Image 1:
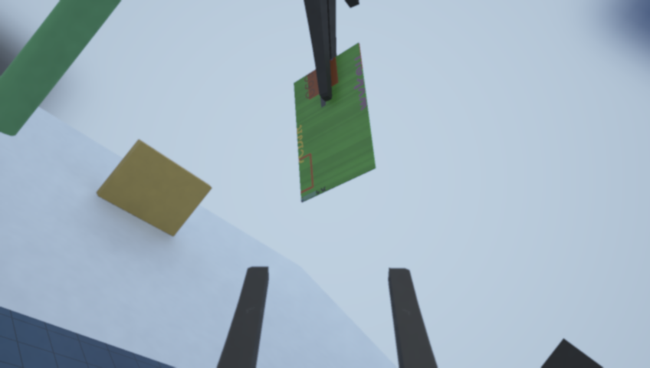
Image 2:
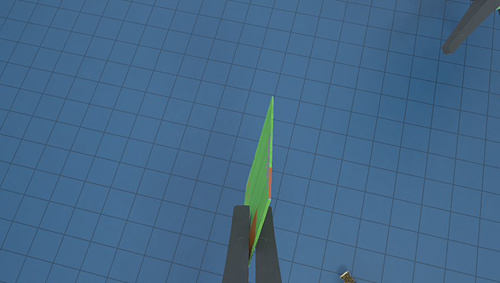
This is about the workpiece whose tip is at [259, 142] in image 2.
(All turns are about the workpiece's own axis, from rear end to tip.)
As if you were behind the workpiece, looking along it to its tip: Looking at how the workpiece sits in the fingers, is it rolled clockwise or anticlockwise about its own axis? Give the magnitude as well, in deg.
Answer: 13° clockwise
